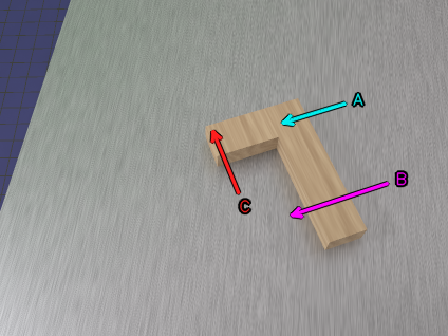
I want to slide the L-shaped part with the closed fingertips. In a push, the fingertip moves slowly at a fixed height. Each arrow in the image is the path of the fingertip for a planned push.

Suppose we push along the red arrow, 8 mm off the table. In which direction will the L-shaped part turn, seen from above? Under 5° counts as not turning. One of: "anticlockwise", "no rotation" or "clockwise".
clockwise
